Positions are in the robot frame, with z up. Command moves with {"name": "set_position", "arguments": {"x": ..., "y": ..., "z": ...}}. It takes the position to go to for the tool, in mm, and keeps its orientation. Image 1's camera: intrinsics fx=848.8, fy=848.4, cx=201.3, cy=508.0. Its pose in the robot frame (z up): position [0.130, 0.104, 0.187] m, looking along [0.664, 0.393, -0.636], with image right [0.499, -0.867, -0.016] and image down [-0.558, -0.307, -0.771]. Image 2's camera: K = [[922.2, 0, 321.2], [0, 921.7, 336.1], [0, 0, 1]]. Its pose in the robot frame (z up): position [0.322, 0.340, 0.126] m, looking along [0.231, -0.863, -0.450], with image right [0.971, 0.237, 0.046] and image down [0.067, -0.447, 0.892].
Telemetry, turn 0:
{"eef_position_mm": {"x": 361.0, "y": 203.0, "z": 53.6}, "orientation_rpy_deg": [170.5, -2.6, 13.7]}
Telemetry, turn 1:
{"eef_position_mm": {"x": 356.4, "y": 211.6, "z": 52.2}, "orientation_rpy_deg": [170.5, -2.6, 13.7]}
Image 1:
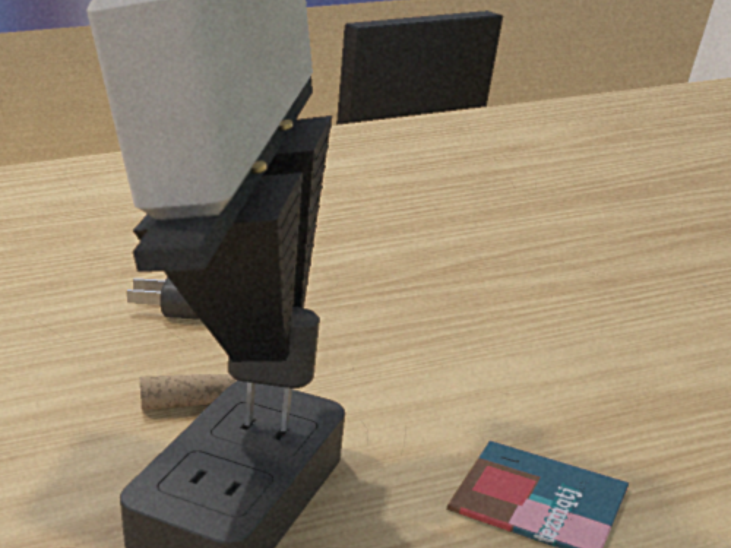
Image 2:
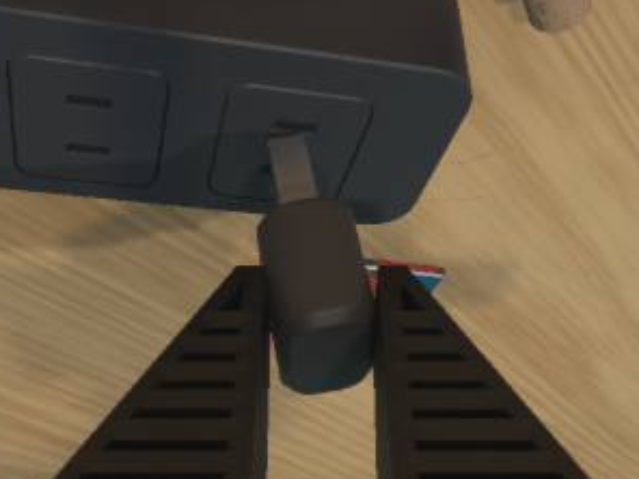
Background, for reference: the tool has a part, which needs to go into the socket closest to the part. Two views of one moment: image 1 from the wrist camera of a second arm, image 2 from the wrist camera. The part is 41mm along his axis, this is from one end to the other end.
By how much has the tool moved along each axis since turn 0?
{"x": -4.6, "y": 8.6, "z": -1.4}
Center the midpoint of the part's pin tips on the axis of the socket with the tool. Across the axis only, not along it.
{"name": "set_position", "arguments": {"x": 356.3, "y": 212.4, "z": 52.2}}
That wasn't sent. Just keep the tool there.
{"name": "set_position", "arguments": {"x": 356.4, "y": 211.6, "z": 52.2}}
